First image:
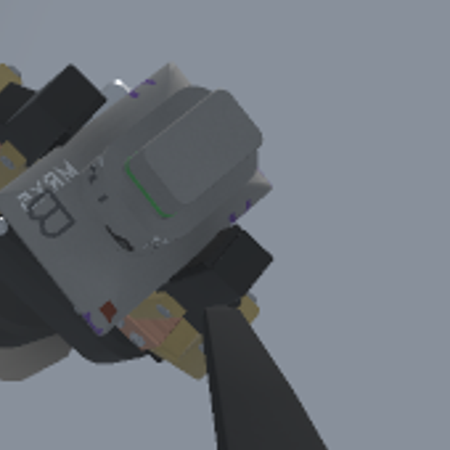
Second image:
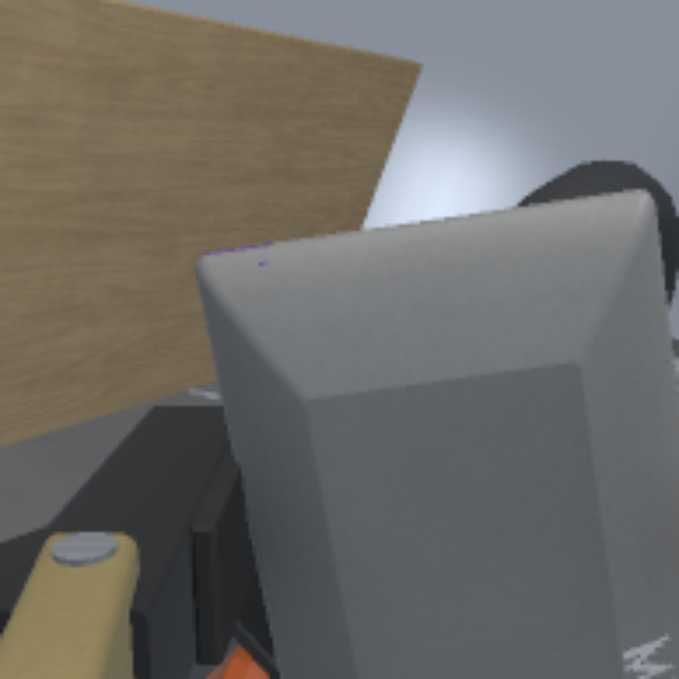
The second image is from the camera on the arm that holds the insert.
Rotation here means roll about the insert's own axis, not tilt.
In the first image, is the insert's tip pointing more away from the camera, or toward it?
Toward

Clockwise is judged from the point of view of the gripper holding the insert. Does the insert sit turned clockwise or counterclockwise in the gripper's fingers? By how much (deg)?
Counterclockwise, 9 degrees

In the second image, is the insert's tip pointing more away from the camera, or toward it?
Away

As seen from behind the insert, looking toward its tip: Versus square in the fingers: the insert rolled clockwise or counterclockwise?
Counterclockwise

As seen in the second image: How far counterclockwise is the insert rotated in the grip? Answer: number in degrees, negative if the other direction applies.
9
